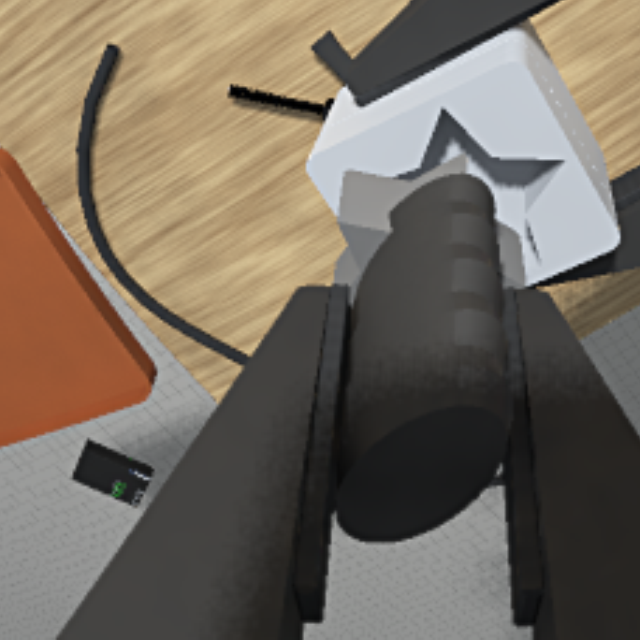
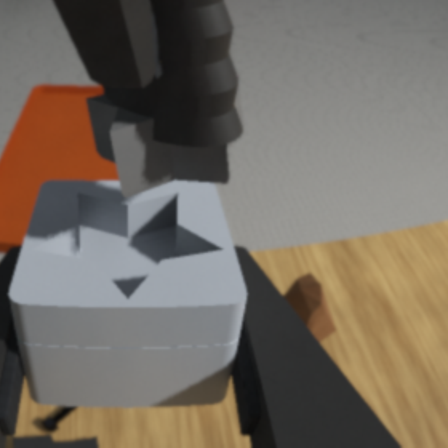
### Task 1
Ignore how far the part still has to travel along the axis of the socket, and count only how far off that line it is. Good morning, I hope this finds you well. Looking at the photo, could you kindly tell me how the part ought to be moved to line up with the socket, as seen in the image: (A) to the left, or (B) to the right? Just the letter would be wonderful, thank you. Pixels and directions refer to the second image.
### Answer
A
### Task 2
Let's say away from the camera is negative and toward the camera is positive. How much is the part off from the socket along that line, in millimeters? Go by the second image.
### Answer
-2.0 mm
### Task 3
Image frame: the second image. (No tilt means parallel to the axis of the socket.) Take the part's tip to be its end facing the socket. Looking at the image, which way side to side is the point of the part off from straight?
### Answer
Right
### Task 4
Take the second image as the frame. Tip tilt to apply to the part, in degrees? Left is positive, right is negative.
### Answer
+9°
